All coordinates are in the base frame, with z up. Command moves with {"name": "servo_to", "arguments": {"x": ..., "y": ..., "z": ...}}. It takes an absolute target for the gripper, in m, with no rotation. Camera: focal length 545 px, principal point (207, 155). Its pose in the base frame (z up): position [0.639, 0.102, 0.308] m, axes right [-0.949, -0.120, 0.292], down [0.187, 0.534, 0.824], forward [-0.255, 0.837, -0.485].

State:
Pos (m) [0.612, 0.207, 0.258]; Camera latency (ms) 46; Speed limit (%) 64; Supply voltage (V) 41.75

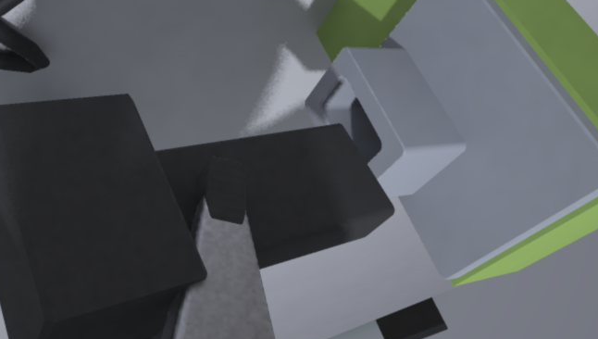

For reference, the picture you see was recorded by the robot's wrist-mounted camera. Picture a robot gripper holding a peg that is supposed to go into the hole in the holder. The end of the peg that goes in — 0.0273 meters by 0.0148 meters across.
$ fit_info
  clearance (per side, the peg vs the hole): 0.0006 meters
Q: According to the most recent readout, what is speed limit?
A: 64%

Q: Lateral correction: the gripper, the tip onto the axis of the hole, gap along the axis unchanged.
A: {"name": "servo_to", "arguments": {"x": 0.615, "y": 0.221, "z": 0.231}}
